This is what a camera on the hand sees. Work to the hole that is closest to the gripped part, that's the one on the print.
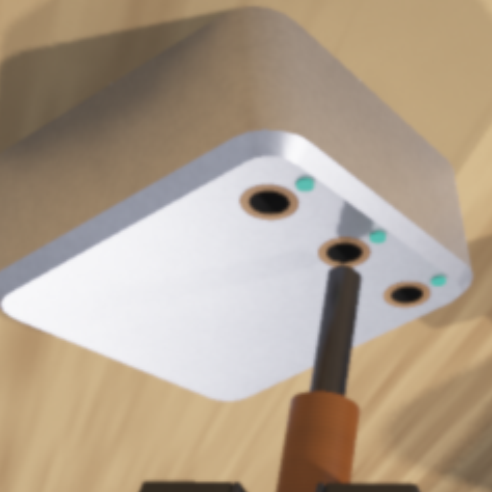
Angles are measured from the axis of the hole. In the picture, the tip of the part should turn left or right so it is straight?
left
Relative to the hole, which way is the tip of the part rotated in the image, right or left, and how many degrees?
Right, 13 degrees
